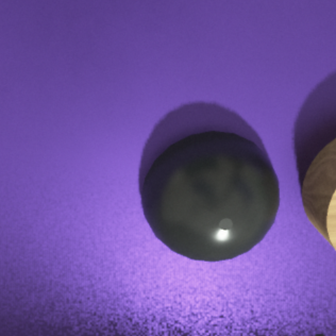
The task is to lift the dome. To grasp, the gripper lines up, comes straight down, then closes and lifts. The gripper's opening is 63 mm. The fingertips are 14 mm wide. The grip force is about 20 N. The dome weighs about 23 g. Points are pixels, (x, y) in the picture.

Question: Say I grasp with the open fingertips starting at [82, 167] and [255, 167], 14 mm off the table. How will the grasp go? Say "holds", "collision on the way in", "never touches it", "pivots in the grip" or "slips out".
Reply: collision on the way in
